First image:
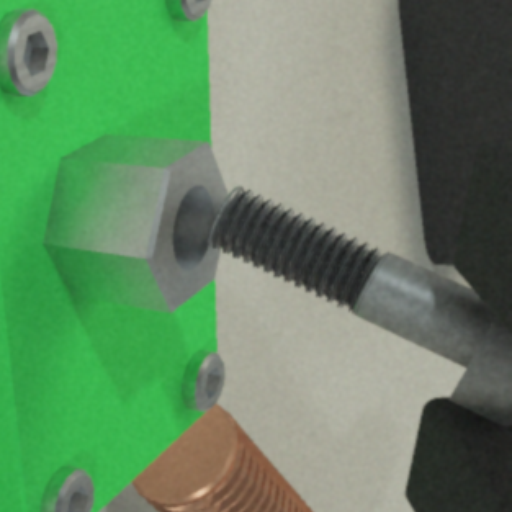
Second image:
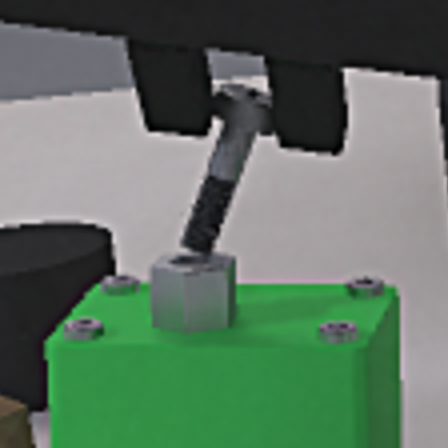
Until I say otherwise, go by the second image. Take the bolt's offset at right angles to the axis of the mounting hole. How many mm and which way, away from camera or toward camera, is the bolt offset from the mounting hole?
3 mm away from the camera.
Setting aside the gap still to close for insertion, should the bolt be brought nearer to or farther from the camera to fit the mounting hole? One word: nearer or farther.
nearer
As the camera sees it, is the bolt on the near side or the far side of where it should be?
the far side
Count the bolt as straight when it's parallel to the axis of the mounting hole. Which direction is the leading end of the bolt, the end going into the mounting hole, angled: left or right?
left
